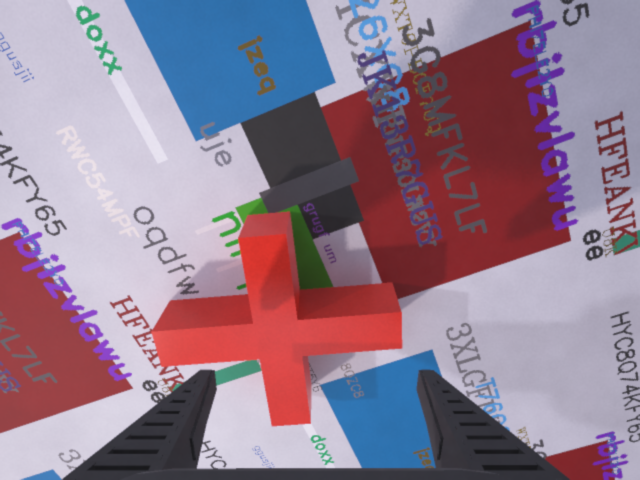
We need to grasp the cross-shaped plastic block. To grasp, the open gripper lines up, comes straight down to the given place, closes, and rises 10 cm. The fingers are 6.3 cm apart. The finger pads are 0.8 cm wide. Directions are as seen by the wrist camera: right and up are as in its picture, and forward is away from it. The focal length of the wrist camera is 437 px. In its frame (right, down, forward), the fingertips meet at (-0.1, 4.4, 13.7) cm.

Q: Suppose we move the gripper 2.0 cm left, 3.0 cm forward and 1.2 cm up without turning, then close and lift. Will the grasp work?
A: No.

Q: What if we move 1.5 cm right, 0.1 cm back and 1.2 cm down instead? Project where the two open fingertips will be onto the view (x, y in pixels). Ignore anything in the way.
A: (264, 419) and (467, 419)

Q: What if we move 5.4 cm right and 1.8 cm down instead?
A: (389, 437) and (590, 437)

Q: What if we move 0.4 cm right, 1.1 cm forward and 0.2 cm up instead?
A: (236, 362) and (422, 362)
